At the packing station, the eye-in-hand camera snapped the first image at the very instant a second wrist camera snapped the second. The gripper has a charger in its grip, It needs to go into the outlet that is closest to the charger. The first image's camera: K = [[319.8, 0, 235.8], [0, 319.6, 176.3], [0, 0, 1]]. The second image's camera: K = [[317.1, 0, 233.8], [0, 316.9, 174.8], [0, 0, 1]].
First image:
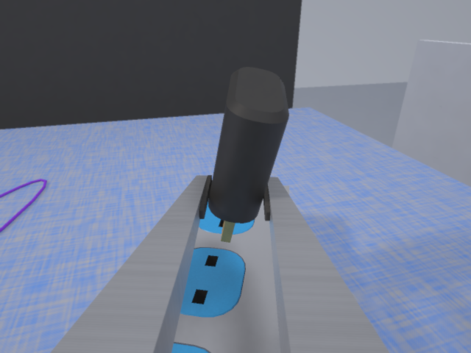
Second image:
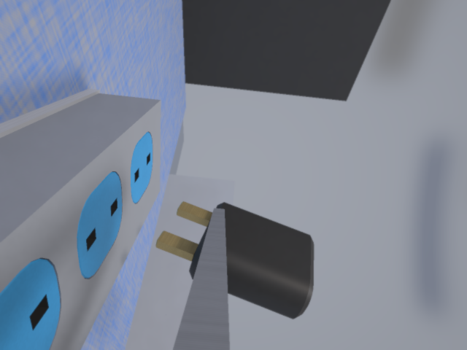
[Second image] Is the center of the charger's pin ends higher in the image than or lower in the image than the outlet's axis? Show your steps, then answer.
Tip at (169, 222), outlet at (103, 221)
Gap along the axis ≈ 22.3 mm
Pushed straight in, it lands at (118, 216)
Its miss has a component of 6.3 px toward the top of the picture
Scale that way ≈ 2.5 px/mm
Offset = 6.3 / 2.5 = 2.5 mm
=> higher
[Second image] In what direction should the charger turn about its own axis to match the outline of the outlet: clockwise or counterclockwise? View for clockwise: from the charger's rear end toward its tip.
clockwise
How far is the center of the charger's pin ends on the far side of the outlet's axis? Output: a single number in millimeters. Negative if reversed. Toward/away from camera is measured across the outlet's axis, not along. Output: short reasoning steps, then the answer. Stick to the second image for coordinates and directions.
The second image: tip at (169, 222), outlet at (103, 221)
The first image: tip at (227, 218), outlet at (206, 277)
Let g be the gap along the axis, d the offset away from the second image's camera, and s the offset downward in the second image
s ≈ -2.5 mm
In the second image it looks 26.5 mm out along the axis: 0.94 g + 0.34 d = 26.5
In the first image it looks 10.8 mm across the axis (right is positive): 0.77 d + 0.64 s = 10.8
Solving: g = 22.4 mm, d = 16.1 mm
=> 16.1
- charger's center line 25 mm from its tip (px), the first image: (238, 175)
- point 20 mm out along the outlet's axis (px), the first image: (204, 241)
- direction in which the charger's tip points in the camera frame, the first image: [-0.18, 0.77, 0.61]
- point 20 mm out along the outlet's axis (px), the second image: (156, 227)
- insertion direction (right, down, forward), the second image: [-0.99, -0.10, -0.03]
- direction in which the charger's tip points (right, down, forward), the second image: [-0.93, -0.35, 0.04]
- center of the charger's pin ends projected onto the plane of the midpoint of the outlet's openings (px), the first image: (227, 257)
